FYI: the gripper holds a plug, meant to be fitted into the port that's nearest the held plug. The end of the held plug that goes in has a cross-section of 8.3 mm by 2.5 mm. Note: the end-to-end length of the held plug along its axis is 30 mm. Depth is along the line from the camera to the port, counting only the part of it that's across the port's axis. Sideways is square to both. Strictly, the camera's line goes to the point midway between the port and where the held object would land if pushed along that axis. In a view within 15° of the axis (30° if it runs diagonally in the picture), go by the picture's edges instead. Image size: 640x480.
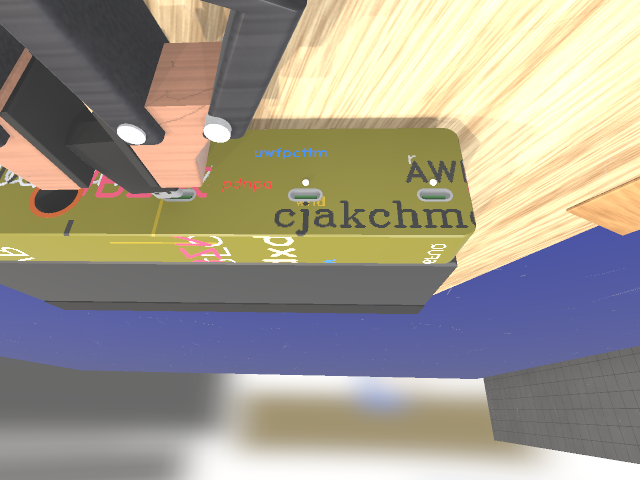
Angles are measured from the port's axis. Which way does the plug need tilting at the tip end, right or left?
Left
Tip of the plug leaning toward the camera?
No
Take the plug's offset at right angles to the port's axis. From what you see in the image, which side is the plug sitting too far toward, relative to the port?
The left
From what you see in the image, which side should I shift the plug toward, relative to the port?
The right
